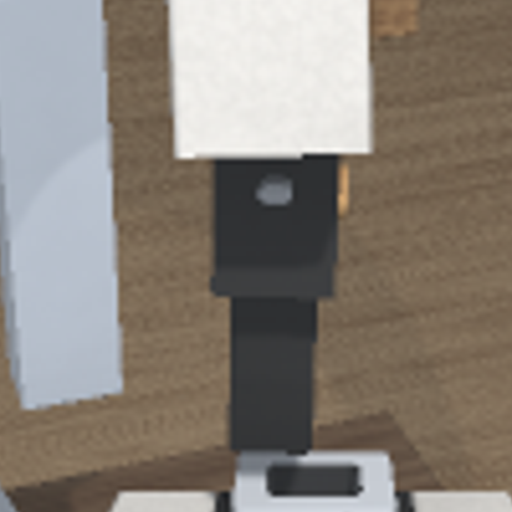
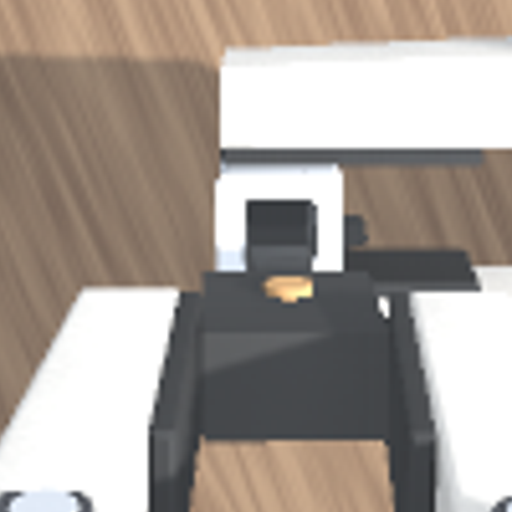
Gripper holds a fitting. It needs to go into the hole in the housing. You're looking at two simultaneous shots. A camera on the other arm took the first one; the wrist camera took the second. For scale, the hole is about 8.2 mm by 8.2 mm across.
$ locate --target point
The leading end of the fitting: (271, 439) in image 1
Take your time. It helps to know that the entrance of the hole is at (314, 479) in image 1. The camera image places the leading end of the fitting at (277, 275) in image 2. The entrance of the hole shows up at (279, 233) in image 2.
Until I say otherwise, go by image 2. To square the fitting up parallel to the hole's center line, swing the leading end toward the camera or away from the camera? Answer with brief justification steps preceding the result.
If it were straight, the fitting would be seen about 18° from end-on
It's seen about 17° from end-on
Its rear end leans 18 - 17 = 1° toward the camera, so its leading end points away from the camera
Answer: toward
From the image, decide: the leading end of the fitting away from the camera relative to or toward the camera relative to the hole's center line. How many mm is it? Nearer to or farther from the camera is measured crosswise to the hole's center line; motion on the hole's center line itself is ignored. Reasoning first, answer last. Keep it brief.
Image 2: leading end at (277, 275), hole at (279, 233)
Image 1: leading end at (271, 439), hole at (314, 479)
Let g be the gap along the axis, d the offset away from image 2's camera, and s the offset to the right in image 2
s ≈ -0.4 mm
In image 2 it looks 4.9 mm out along the axis: 0.29 g + 0.96 d = 4.9
In image 1 it looks 3.7 mm out along the axis: 0.94 g - 0.02 d - 0.35 s = 3.7
Solving: g = 3.9 mm, d = 3.9 mm
Answer: away, 3.9 mm
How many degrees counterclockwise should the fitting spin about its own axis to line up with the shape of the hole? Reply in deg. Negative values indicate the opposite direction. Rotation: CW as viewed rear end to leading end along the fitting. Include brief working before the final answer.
Across its leading end, its midline runs from (245, 276) to (310, 275)
Matched to the hole, that would run from (245, 276) to (310, 275)
So it's rolled about 0°
Answer: 0
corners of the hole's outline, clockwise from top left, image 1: (271, 464), (356, 464), (358, 495), (269, 495)
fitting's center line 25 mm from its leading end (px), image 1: (278, 177)
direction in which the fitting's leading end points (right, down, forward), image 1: [-0.03, 0.97, 0.25]
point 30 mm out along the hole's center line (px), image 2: (283, 319)
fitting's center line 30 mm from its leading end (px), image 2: (291, 362)
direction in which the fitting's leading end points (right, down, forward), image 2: [-0.04, -0.11, 0.99]
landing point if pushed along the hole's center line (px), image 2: (277, 265)
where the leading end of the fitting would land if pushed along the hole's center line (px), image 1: (271, 478)
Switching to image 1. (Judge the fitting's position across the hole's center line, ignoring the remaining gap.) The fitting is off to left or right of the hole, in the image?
Left
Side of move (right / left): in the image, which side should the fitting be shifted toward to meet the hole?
Right
